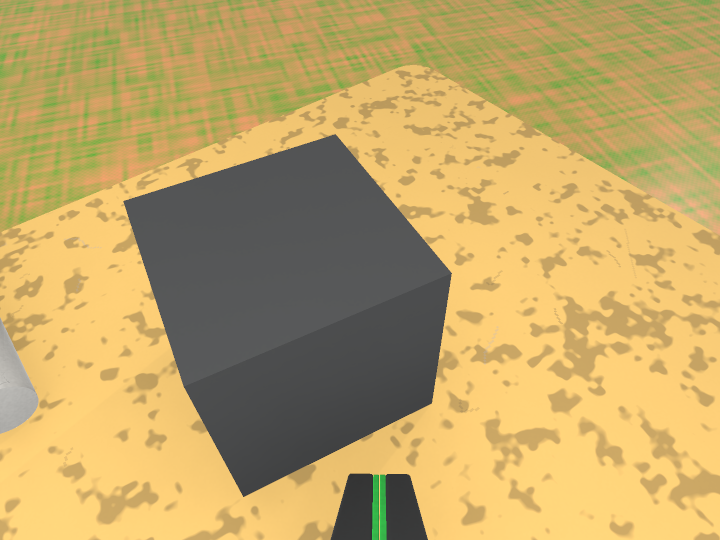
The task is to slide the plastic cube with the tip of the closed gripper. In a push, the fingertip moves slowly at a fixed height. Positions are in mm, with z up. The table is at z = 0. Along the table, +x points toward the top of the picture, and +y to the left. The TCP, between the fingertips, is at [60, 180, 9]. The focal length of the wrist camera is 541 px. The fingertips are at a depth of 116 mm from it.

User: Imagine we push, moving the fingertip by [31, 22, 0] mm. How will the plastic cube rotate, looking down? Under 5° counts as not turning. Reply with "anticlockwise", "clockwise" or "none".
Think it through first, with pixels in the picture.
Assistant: The push goes from [379, 511] to [291, 384].
In the picture, it goes mostly up.
The center of mass is at [290, 310]. Projected to the push's height, it's at [298, 350].
The push's line passes left of the center of mass.
Pushing up, left of the center of mass, turns it clockwise.
Answer: clockwise

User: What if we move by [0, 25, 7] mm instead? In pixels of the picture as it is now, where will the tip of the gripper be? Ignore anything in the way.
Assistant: [257, 502]

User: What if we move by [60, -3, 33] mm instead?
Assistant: [386, 207]
